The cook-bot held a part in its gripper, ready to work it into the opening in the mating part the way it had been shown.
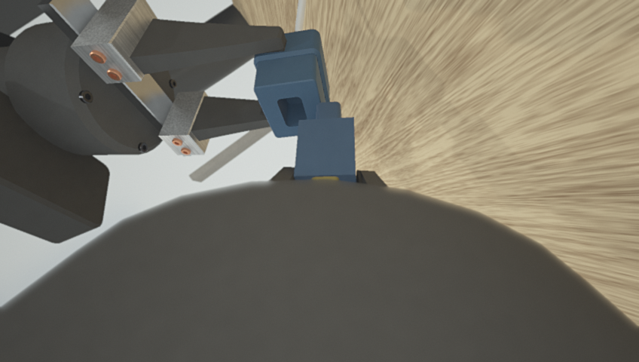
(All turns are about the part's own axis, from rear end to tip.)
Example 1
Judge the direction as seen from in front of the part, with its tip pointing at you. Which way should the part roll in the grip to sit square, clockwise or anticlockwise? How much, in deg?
7° anticlockwise
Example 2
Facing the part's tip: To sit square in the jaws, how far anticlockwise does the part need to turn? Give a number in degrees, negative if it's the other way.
7
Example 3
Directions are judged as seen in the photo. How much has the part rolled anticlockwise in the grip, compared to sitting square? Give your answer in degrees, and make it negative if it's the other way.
7
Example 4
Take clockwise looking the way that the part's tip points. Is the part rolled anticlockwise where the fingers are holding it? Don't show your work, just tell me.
Yes
